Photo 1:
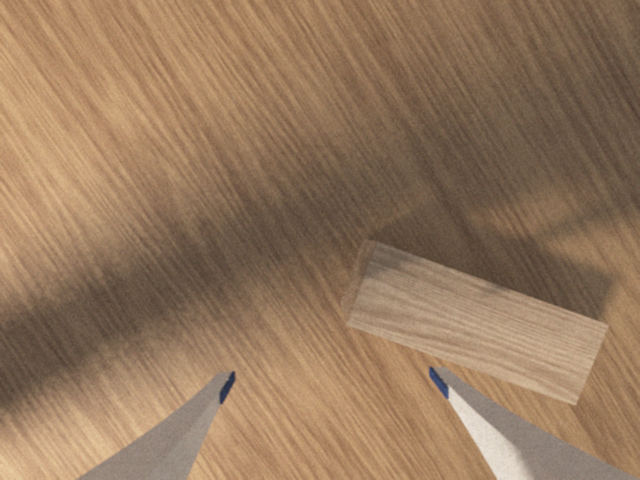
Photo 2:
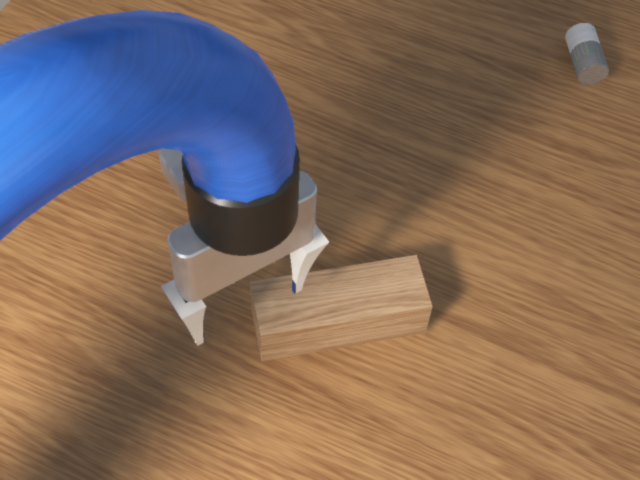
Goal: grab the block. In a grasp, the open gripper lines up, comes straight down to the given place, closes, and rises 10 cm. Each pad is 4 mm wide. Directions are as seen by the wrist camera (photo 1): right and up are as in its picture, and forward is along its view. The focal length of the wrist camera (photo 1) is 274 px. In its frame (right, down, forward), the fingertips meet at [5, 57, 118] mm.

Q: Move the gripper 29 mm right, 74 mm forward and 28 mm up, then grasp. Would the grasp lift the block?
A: No

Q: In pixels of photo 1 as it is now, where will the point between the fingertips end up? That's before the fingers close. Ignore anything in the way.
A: [369, 282]

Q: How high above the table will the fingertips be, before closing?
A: 25 mm
